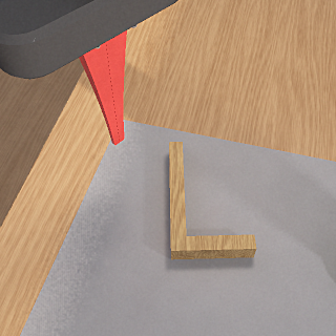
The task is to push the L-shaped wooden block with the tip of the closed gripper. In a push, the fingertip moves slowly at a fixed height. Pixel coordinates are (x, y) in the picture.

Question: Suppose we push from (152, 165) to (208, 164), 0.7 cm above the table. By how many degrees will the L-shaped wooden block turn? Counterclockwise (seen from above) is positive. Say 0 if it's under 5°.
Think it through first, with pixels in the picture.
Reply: In the picture, it goes mostly right.
The center of mass is at (190, 212).
The push's line passes above the center of mass.
Pushing right, above the center of mass, turns it clockwise.
Answer: -26
